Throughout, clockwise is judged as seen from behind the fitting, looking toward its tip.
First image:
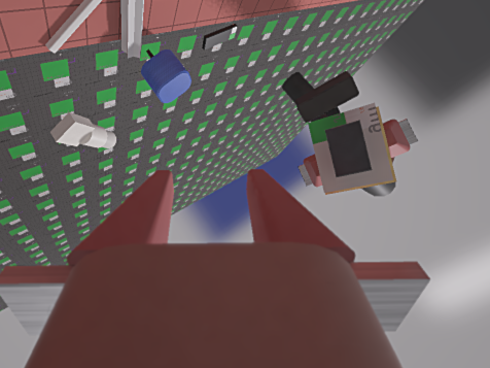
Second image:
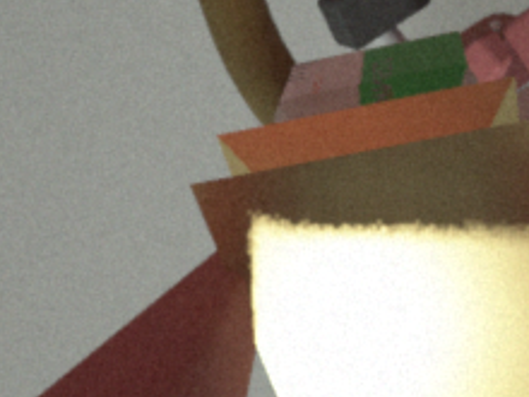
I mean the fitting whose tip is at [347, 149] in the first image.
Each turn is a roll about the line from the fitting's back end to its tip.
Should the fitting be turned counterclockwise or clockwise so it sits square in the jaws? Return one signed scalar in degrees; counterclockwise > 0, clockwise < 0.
-11
